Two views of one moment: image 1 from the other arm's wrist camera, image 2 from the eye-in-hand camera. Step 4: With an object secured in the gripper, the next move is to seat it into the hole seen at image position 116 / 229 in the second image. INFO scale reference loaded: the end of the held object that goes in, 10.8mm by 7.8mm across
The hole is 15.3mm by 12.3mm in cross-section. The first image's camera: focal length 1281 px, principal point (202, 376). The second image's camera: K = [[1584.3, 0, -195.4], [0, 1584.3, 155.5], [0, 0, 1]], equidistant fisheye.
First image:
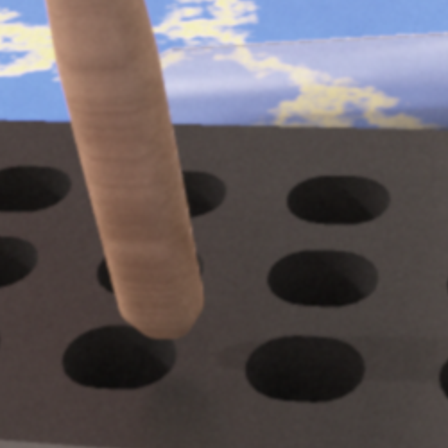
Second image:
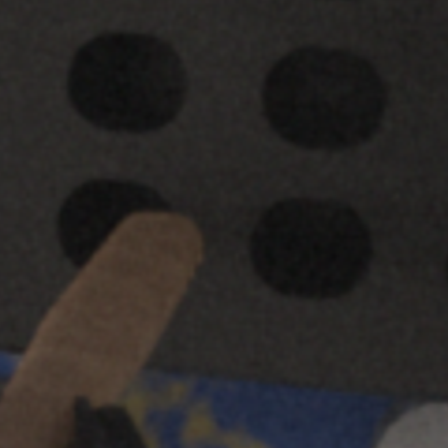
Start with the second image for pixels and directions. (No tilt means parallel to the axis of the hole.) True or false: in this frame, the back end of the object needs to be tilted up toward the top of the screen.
True
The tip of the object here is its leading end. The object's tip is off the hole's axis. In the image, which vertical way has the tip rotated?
Up
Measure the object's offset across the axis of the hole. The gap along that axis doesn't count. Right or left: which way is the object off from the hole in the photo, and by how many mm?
Right, 6.9 mm
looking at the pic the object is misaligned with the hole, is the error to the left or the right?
to the right
